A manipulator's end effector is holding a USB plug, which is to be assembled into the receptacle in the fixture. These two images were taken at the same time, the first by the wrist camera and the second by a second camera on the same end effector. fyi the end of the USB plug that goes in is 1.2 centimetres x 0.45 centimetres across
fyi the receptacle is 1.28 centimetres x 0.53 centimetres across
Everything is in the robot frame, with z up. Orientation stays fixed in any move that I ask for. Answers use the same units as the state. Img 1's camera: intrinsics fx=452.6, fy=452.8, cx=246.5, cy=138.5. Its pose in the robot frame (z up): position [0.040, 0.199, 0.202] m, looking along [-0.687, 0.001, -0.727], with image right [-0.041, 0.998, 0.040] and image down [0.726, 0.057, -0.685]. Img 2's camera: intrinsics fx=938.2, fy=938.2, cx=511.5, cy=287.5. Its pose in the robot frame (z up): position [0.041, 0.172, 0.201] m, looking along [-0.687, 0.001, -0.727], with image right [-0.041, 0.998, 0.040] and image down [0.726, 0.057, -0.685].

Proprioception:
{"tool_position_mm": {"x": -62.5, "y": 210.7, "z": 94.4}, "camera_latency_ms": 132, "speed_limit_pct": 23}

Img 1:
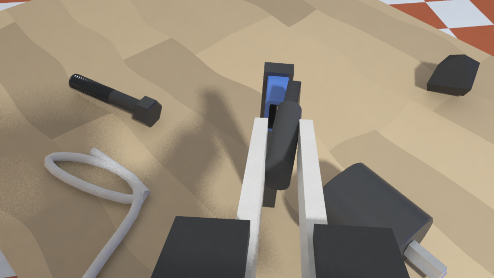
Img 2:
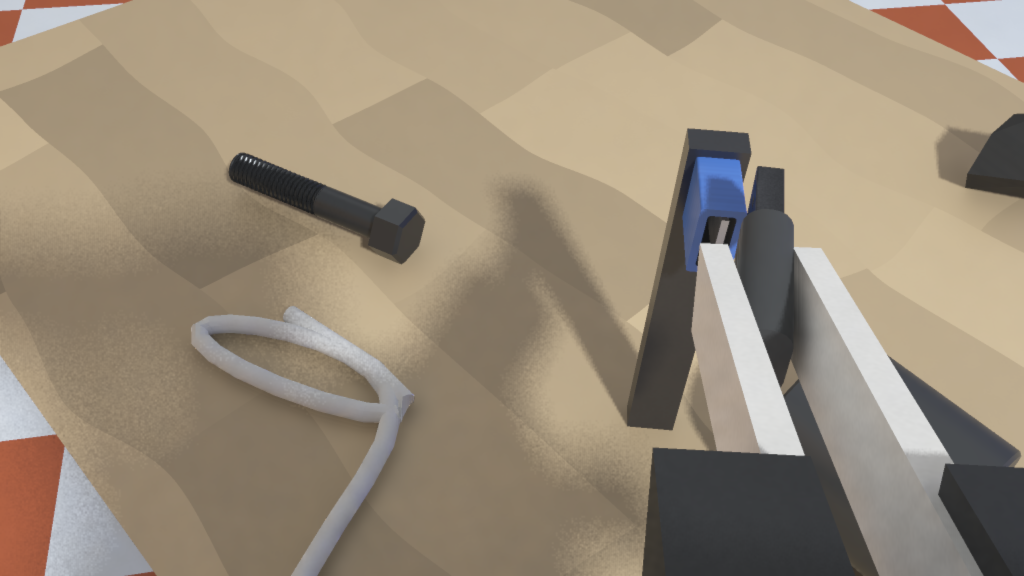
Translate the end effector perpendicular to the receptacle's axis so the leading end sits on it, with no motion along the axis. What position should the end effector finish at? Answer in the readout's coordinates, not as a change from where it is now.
{"x": -62.7, "y": 205.2, "z": 80.4}
